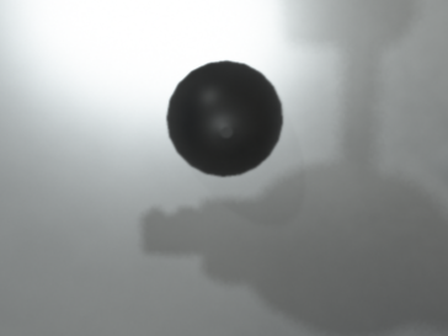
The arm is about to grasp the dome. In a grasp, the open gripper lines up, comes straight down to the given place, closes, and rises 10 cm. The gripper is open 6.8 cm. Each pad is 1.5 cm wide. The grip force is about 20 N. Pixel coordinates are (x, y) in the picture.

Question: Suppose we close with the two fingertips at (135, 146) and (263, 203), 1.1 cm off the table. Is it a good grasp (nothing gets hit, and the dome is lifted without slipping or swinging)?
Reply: No
